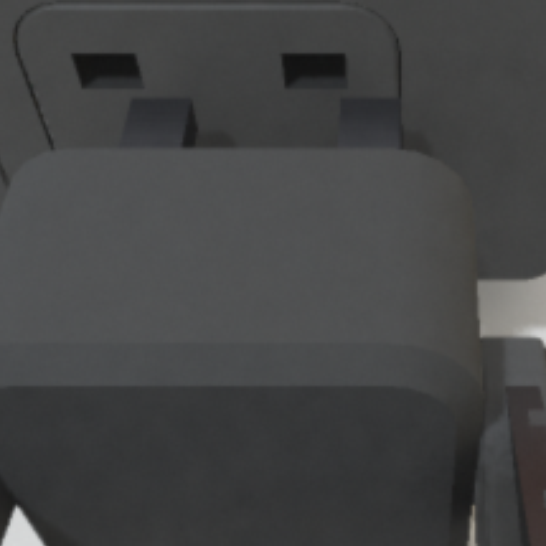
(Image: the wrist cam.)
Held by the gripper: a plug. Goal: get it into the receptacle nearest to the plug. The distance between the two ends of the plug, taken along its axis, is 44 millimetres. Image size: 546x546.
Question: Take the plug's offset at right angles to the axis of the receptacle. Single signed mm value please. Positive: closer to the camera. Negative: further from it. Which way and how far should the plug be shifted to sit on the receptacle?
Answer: 1
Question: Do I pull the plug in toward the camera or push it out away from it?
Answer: Pull it in toward the camera, 1 mm.
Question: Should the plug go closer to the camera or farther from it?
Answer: Closer
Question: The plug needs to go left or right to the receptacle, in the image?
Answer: Left
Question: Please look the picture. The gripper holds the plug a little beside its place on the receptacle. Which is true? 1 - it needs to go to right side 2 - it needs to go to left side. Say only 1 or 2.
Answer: 2
